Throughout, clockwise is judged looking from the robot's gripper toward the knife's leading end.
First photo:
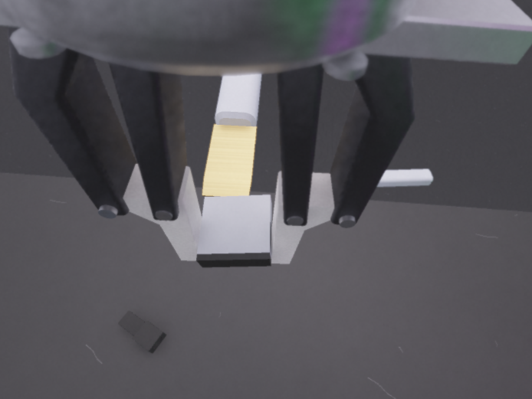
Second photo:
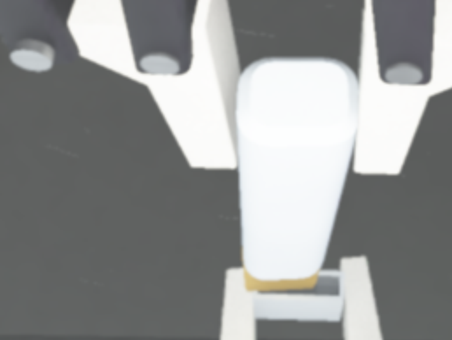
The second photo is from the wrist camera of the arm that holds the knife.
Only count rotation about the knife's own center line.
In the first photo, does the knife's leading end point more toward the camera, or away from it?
Toward
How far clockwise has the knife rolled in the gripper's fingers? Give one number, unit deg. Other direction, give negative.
-5
